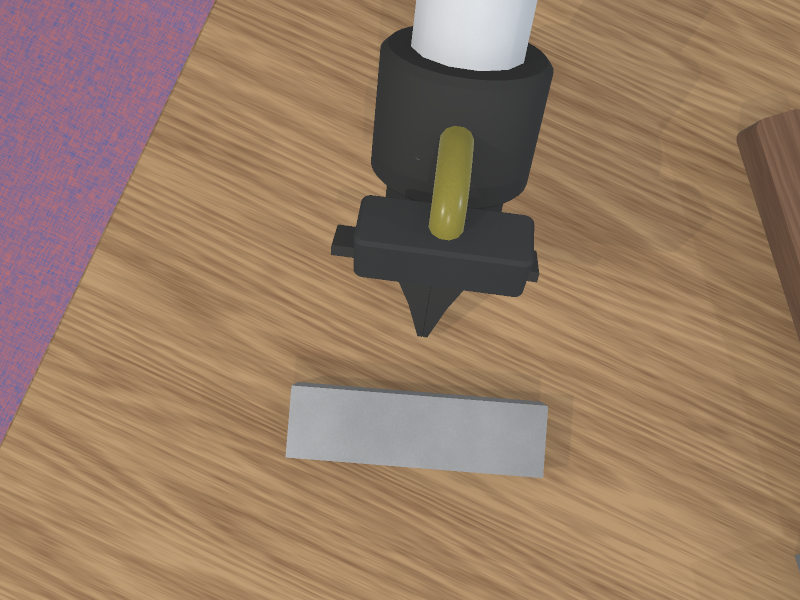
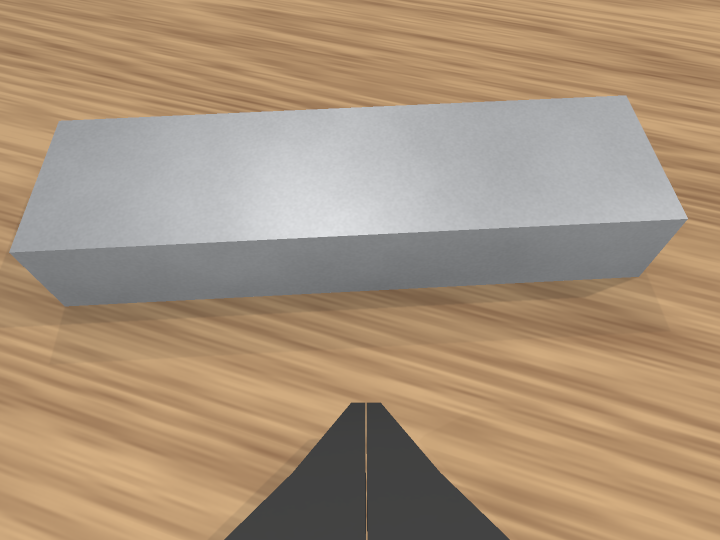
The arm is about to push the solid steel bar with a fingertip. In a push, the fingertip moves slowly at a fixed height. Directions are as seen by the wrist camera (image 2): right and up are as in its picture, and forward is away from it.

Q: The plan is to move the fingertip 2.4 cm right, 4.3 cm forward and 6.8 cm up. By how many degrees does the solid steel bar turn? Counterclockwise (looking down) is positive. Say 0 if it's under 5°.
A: 34

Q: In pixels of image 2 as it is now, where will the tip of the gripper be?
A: (451, 125)

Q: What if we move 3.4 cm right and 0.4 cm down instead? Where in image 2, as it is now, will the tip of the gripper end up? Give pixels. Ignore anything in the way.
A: (547, 439)
